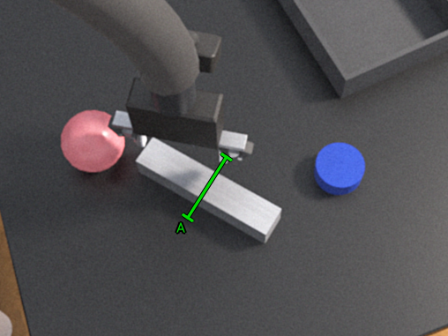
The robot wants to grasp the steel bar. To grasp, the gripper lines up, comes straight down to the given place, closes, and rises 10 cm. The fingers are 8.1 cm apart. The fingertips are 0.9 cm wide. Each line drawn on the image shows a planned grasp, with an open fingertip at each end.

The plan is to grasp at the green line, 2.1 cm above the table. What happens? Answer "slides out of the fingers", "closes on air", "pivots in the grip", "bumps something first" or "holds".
holds
